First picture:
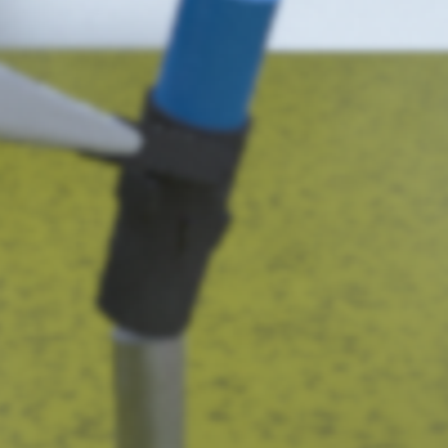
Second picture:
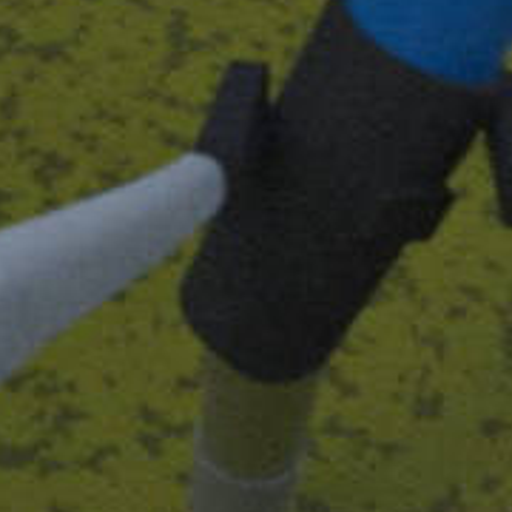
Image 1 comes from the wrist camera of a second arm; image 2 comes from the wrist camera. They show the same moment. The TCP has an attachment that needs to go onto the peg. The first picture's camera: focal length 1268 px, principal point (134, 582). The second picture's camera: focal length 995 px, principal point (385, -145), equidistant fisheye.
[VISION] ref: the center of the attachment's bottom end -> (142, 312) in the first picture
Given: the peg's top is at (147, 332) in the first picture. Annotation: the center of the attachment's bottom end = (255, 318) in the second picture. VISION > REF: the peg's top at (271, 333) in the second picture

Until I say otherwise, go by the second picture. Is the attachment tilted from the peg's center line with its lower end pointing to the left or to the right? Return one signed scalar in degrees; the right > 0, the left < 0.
-15.6
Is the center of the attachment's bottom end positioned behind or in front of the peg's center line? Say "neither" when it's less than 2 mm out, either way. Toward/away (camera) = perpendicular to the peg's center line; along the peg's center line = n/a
neither
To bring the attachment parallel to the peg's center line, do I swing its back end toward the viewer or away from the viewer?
Toward
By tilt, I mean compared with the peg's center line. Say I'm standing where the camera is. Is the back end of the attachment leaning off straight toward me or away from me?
Away
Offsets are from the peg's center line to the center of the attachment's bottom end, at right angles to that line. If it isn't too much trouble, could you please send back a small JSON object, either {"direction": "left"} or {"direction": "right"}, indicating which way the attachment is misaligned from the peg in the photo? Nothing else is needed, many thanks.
{"direction": "left"}
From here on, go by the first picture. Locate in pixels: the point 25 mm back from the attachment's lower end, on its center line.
(171, 208)
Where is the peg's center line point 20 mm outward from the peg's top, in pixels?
(145, 240)
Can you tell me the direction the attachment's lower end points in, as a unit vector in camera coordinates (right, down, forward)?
[-0.24, 0.72, 0.65]
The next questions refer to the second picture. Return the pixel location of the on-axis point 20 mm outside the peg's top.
(289, 242)
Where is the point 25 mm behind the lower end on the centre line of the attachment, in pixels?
(337, 180)
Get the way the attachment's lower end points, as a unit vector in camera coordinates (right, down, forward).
[-0.45, 0.87, 0.21]
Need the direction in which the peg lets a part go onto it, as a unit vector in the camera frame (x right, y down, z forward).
[-0.18, 0.87, 0.45]
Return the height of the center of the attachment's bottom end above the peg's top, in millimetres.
3.8
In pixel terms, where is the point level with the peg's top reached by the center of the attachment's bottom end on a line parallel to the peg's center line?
(252, 334)
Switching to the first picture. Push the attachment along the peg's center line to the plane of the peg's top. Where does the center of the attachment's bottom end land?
(142, 329)
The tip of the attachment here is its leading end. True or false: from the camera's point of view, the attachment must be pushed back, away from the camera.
False
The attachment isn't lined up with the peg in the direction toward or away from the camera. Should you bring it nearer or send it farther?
Nearer
